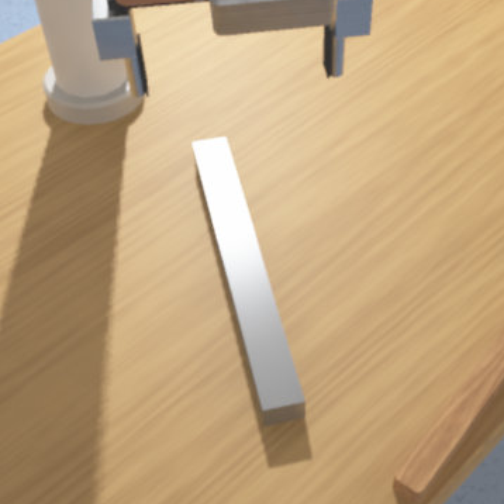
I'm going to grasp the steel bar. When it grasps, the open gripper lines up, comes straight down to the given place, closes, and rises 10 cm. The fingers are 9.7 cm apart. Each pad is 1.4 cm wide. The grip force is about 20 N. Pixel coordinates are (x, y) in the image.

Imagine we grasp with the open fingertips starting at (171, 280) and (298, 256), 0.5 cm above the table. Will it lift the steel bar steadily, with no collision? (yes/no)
yes
